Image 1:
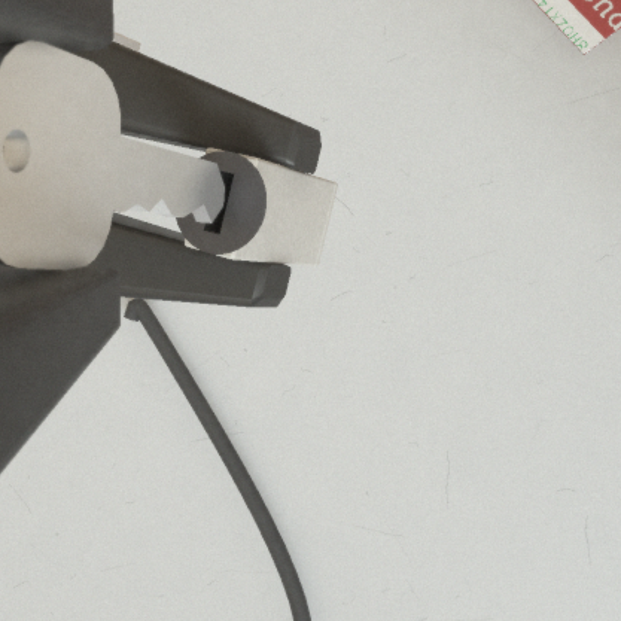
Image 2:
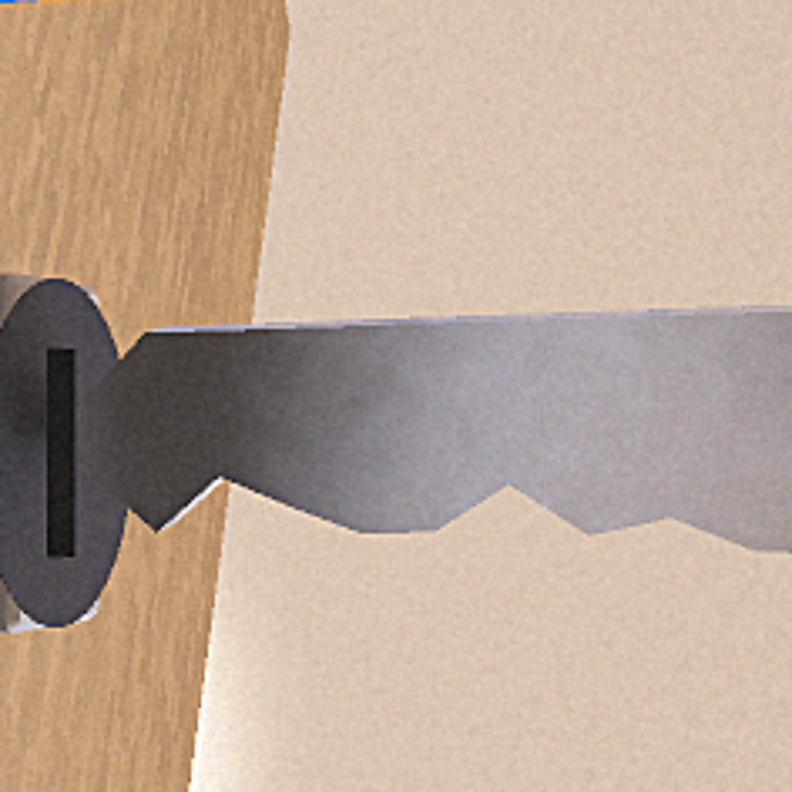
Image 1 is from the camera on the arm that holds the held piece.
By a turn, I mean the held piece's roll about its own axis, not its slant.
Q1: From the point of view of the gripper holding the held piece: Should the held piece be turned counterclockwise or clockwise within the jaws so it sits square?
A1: Counterclockwise

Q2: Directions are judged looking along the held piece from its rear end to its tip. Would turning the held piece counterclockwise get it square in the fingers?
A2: Yes

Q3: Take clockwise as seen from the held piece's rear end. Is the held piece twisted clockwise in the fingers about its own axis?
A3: Yes

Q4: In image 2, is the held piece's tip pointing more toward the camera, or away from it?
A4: Away

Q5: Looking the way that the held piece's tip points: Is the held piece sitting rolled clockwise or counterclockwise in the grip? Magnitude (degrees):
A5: Clockwise, 2.8 degrees

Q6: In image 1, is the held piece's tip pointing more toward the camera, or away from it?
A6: Away
